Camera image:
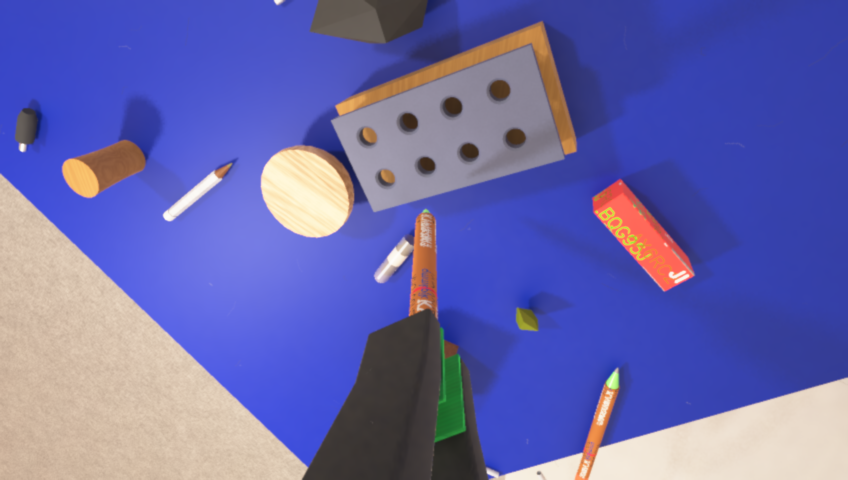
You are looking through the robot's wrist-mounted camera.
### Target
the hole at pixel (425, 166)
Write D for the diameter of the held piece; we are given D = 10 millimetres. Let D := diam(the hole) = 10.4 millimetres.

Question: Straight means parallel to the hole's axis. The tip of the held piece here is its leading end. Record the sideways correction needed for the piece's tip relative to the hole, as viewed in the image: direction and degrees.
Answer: Right, 14°

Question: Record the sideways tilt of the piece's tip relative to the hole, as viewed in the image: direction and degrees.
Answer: Left, 14°

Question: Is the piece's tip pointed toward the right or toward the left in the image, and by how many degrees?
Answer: Toward the left, 14°

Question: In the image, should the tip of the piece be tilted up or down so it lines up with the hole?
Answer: up

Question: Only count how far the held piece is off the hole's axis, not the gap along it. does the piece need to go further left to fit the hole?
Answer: yes

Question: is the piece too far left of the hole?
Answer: no

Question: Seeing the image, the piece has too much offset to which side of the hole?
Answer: The right

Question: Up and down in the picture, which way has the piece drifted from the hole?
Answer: Down

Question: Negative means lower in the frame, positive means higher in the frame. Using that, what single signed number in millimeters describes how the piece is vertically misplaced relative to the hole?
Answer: -17 mm

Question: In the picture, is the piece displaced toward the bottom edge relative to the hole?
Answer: Yes
